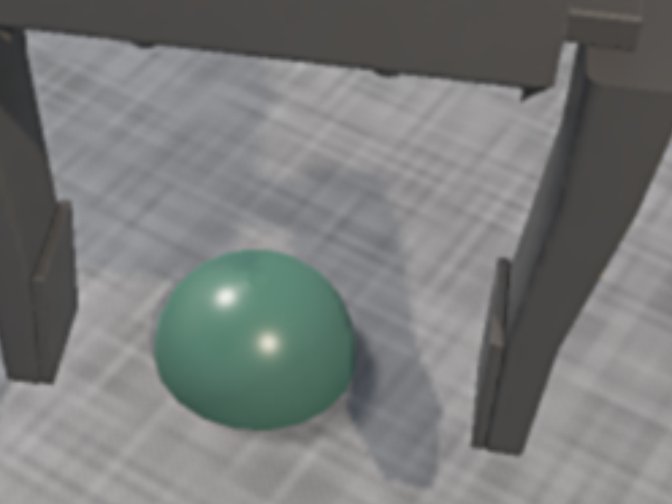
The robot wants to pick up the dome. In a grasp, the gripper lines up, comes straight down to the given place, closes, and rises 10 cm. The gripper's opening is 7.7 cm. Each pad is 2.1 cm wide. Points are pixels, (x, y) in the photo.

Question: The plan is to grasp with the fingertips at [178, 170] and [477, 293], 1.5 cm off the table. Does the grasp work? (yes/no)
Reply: no
